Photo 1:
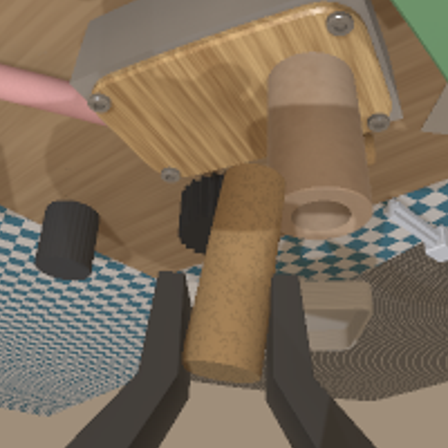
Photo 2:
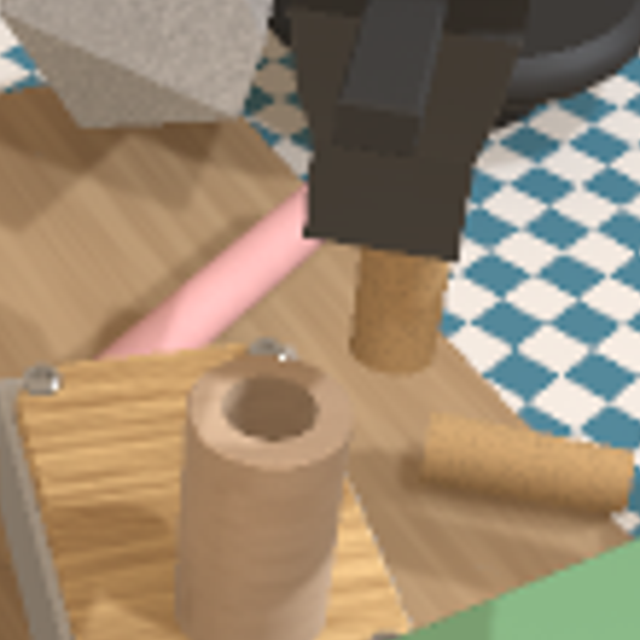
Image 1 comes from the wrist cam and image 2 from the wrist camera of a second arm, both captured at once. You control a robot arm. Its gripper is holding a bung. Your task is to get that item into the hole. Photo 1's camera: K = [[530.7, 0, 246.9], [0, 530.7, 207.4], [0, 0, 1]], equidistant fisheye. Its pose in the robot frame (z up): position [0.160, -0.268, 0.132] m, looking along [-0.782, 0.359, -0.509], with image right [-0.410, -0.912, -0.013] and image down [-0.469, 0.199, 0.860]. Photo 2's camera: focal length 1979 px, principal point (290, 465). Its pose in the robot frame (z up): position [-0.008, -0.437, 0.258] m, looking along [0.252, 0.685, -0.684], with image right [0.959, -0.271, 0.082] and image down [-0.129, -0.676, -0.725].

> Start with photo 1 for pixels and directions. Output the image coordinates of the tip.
(255, 181)
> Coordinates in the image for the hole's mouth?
(321, 216)
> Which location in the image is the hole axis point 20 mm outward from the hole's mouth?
(326, 300)
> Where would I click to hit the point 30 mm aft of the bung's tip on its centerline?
(228, 325)
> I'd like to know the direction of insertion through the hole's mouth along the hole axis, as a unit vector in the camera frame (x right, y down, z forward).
[0.01, -0.86, 0.51]
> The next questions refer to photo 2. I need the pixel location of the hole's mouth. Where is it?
(270, 408)
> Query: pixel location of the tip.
(391, 352)
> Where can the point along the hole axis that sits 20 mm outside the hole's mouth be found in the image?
(281, 296)
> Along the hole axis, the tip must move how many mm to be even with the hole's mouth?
1.0 mm
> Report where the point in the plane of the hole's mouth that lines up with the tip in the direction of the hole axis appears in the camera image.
(390, 357)
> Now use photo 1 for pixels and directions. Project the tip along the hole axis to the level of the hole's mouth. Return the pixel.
(255, 177)
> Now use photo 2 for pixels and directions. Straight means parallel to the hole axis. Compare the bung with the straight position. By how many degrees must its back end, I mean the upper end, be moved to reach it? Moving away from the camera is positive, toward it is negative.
-8°
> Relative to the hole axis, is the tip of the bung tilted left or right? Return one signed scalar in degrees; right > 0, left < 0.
0
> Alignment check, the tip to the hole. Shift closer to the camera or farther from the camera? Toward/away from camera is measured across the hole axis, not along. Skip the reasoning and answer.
Closer
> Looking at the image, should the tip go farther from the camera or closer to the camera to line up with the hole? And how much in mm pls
Closer, 14.3 mm
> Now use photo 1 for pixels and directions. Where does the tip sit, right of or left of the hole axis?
Left
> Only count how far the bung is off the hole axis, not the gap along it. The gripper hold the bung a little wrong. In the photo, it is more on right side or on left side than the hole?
Left side
